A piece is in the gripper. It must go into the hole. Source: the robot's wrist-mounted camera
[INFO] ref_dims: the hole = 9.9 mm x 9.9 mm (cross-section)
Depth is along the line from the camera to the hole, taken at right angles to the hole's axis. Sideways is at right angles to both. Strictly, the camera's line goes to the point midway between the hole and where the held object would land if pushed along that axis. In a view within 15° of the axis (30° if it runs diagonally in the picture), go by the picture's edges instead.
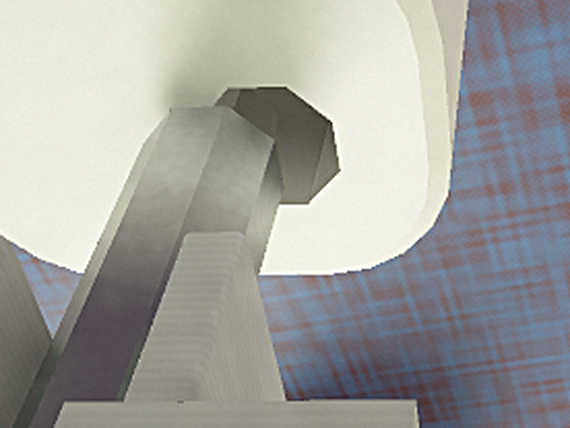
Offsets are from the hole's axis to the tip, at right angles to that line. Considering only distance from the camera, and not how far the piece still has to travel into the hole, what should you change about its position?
Move it closer to the camera
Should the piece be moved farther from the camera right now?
No
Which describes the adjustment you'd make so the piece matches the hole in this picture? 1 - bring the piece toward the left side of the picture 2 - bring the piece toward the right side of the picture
2
